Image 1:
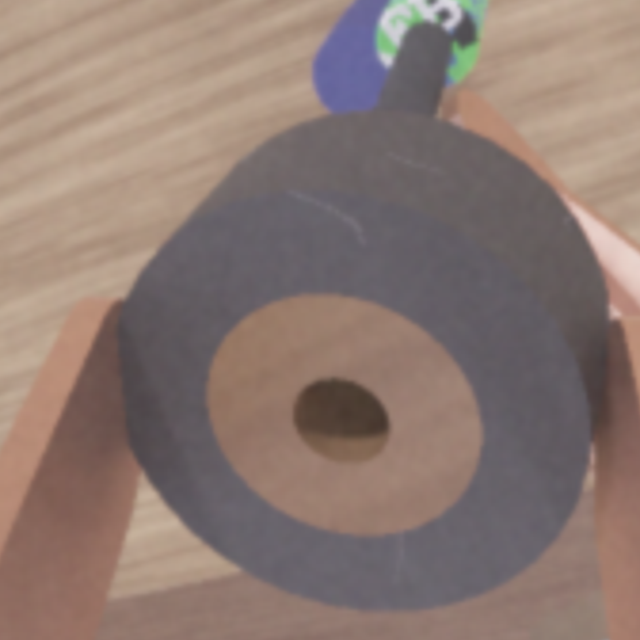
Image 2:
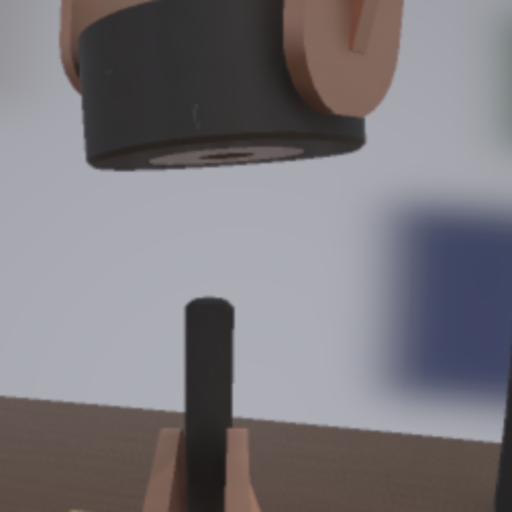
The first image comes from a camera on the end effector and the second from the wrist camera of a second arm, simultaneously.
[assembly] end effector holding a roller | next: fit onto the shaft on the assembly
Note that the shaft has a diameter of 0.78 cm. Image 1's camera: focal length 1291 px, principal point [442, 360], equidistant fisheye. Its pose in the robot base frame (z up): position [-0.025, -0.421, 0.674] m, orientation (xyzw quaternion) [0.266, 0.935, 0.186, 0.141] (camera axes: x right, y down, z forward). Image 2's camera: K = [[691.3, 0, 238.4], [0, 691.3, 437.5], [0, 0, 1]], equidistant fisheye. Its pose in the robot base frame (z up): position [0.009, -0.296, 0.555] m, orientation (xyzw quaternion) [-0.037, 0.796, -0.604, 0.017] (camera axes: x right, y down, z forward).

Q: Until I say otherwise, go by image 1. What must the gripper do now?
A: Tilt the roller's rear end 7° to the right, pivoting on its leading end. Shift the roller 4.5 mm to the left. Then guide it straight on.
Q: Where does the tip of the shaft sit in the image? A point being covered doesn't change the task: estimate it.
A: [378, 197]
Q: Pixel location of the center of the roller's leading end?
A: [395, 312]
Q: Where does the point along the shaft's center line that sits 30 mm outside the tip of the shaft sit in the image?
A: [334, 339]
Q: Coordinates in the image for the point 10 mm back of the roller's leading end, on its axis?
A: [367, 368]
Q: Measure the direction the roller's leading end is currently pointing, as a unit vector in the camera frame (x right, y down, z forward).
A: [0.20, -0.50, 0.84]
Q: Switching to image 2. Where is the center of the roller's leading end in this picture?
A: [226, 156]
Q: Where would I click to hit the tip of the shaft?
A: [209, 300]
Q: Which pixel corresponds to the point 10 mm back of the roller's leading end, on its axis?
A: [221, 88]
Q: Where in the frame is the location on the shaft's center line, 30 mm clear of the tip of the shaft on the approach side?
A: [212, 104]
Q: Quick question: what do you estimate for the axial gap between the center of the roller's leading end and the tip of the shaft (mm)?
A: 22.2
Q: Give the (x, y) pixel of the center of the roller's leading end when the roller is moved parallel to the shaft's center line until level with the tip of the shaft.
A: [223, 306]
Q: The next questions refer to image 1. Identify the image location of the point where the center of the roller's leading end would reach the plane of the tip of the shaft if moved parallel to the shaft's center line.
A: [419, 212]
